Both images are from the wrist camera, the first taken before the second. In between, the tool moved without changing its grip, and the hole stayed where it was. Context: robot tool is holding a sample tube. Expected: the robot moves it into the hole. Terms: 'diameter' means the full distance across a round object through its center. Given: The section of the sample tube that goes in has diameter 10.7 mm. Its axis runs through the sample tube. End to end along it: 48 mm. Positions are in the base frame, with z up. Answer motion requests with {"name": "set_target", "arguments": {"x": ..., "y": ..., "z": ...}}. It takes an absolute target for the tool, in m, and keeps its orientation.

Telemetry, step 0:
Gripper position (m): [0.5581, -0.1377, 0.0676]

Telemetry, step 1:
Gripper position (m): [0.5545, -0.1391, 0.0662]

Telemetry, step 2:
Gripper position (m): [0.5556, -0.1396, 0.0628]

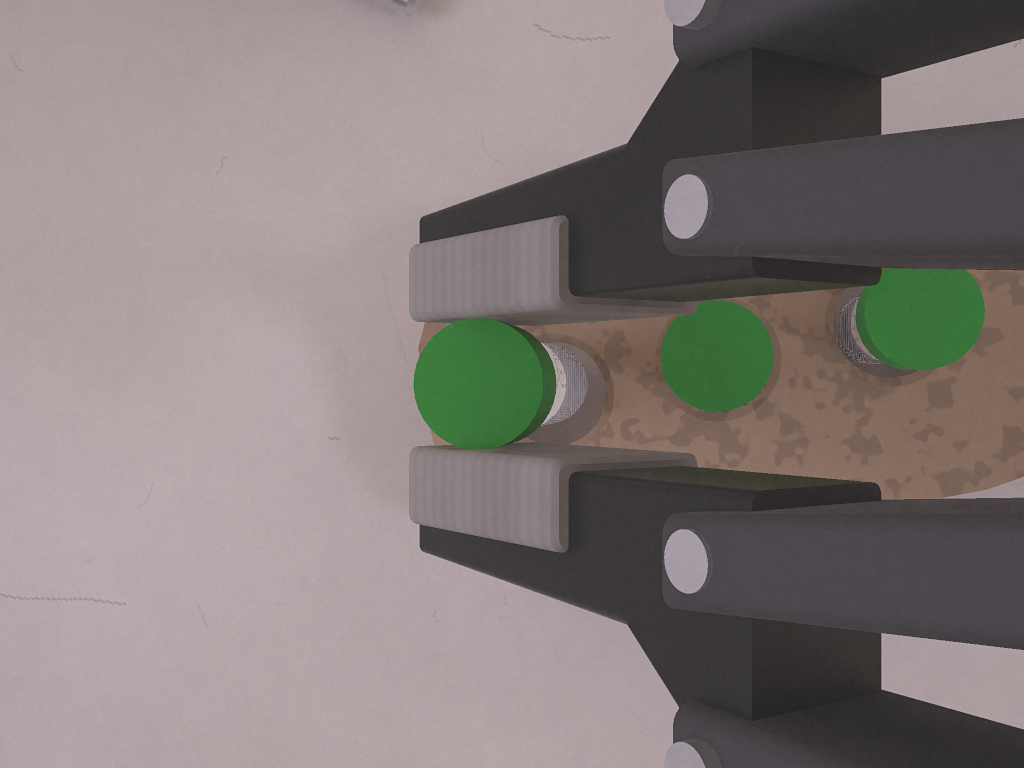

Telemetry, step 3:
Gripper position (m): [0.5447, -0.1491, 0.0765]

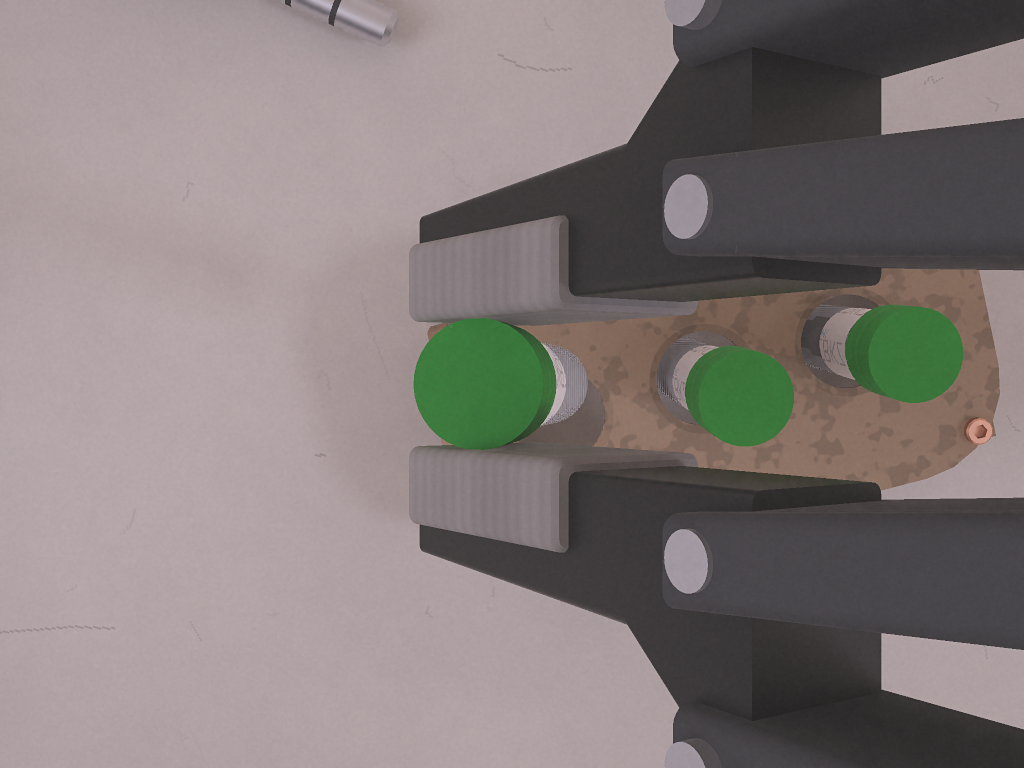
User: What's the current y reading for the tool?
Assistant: -0.1491
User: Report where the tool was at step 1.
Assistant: [0.5545, -0.1391, 0.0662]
